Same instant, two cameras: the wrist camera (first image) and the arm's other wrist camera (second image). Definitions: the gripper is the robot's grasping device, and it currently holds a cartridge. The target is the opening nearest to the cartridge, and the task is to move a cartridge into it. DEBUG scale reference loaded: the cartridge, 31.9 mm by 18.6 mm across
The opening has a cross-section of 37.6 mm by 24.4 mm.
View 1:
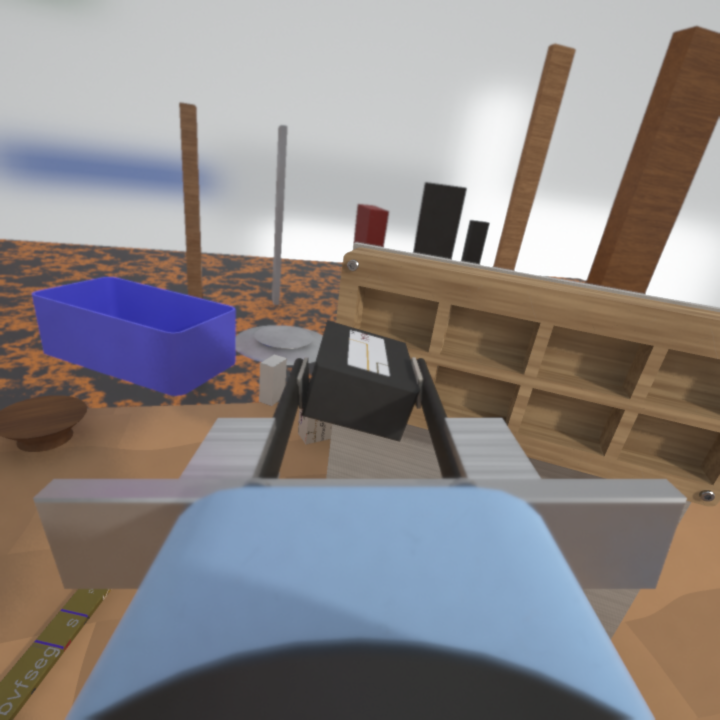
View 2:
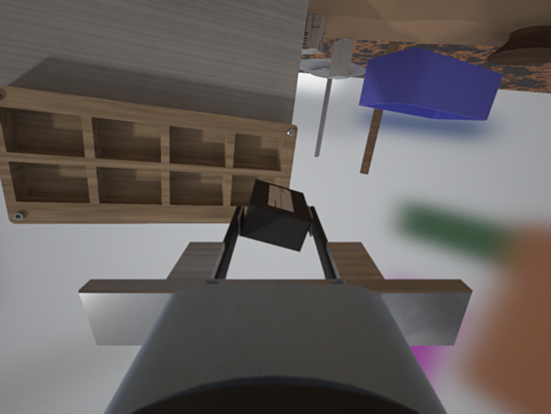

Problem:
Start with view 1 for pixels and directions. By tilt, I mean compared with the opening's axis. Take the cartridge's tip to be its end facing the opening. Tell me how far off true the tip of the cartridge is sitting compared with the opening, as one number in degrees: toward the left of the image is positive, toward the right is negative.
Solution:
17°
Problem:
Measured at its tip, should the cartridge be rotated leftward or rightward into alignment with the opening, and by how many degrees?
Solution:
Rightward, 17°
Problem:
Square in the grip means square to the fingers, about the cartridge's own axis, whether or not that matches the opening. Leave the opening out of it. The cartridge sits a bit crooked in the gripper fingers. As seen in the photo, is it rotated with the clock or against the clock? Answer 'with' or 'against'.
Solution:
with
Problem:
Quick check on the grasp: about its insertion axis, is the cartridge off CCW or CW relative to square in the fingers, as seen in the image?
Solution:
CW
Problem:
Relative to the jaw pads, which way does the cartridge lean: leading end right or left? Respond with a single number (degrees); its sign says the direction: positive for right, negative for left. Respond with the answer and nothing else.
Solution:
0
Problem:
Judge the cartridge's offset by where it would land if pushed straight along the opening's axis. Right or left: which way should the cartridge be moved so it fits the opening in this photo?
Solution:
right
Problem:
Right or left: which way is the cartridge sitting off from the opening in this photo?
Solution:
left
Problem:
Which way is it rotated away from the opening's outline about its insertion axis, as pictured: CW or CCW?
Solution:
CW
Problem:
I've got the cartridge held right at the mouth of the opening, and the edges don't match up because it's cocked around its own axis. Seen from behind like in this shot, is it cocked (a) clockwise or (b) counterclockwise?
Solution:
a
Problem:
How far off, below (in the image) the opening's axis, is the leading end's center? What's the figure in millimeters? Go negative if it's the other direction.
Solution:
4.5
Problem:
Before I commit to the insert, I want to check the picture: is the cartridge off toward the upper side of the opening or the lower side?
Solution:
It's off toward the lower side in the picture.
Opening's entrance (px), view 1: (393, 319)
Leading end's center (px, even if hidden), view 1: (359, 352)
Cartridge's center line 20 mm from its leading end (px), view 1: (359, 371)
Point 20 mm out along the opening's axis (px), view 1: (382, 332)
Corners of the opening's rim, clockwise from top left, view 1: (358, 285), (439, 302), (428, 352), (352, 334)
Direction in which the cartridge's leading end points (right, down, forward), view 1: [0.00, -0.36, 0.93]
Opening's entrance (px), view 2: (255, 191)
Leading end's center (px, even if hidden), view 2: (275, 198)
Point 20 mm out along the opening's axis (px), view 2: (261, 199)
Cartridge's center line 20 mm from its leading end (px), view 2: (275, 209)
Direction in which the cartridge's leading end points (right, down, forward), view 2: [0.00, -0.36, 0.93]
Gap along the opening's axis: 33.7 mm
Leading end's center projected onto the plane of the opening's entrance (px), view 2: (262, 185)
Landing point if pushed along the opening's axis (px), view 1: (381, 327)
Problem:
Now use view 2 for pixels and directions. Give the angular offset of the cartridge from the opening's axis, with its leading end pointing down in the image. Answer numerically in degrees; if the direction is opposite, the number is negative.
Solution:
-1
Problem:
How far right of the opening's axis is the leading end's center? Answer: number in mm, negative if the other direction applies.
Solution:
5.7
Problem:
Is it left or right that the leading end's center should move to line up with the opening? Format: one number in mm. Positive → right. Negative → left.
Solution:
-5.7
